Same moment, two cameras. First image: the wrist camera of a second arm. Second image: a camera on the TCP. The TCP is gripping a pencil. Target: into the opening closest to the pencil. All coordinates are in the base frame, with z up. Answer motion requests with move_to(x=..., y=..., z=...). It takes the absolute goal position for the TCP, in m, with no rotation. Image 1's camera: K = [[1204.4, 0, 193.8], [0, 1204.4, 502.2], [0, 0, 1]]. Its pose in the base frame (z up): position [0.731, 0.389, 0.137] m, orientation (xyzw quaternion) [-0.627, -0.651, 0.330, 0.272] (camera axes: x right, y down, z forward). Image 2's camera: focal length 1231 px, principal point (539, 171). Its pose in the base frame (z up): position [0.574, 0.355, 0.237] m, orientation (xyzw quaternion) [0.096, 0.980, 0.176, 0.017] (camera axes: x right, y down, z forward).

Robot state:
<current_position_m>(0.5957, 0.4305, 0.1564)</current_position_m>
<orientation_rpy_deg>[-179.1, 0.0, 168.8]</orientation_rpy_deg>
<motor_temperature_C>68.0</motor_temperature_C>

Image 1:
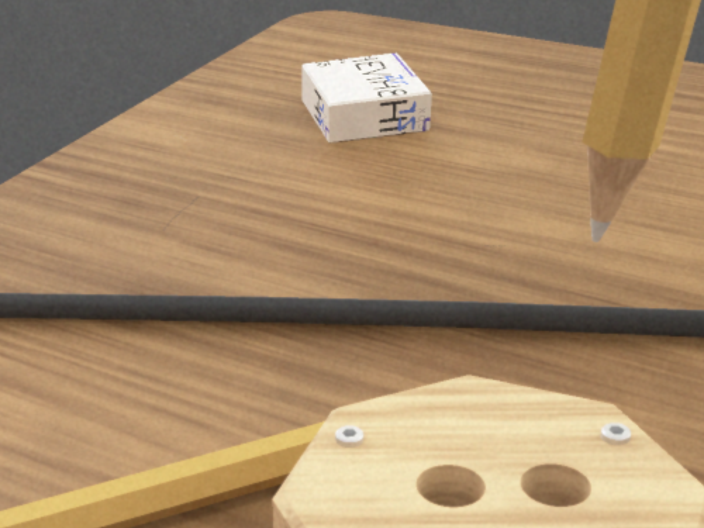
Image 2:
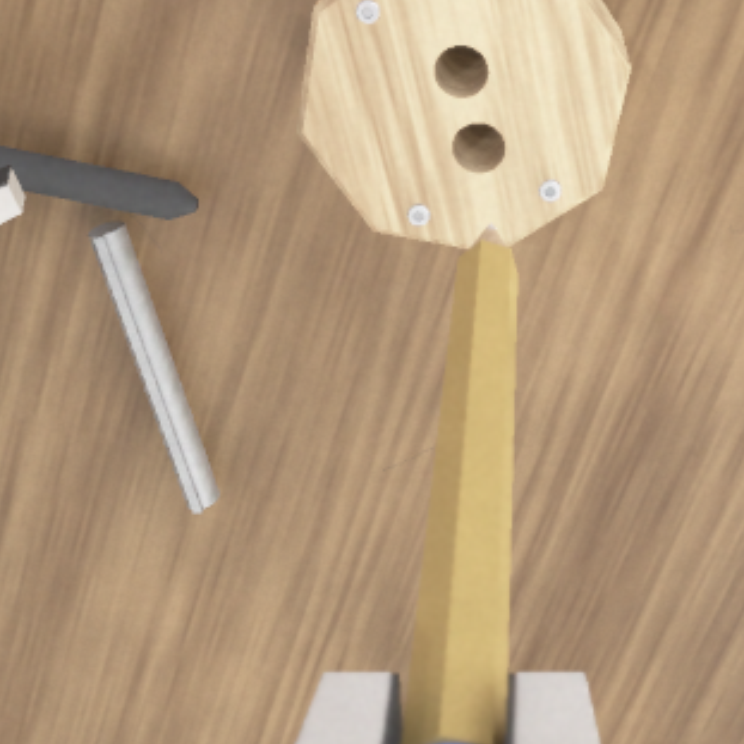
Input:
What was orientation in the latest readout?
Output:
[-179.1, 0.0, 168.8]

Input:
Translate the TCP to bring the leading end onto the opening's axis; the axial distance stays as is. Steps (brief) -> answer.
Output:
Now at (0.5957, 0.4305, 0.1564)
Move by (0.0034, -0.0008, 0.0000)
x: 0.5957 + 0.0034 = 0.5991
y: 0.4305 - 0.0008 = 0.4297
z: 0.1564 + 0.0000 = 0.1564
=> move_to(x=0.5991, y=0.4297, z=0.1564)

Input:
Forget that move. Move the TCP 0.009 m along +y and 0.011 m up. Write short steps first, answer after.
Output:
Now at (0.5957, 0.4305, 0.1564)
Move by (0.0000, 0.0090, 0.0110)
x: 0.5957 + 0.0000 = 0.5957
y: 0.4305 + 0.0090 = 0.4395
z: 0.1564 + 0.0110 = 0.1674
=> move_to(x=0.5957, y=0.4395, z=0.1674)
